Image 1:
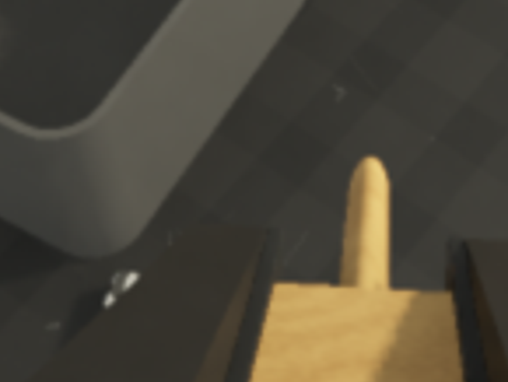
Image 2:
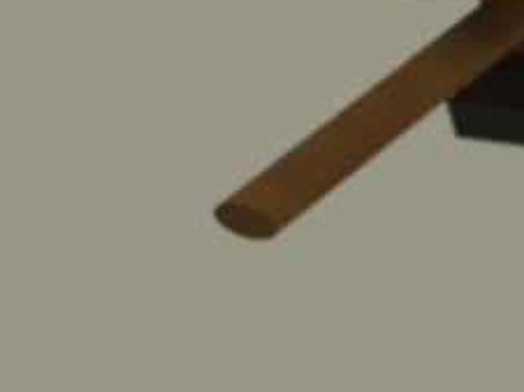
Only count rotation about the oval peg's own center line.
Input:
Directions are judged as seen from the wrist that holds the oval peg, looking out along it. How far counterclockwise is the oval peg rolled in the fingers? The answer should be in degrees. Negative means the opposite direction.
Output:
0
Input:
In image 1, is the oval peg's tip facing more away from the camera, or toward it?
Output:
away
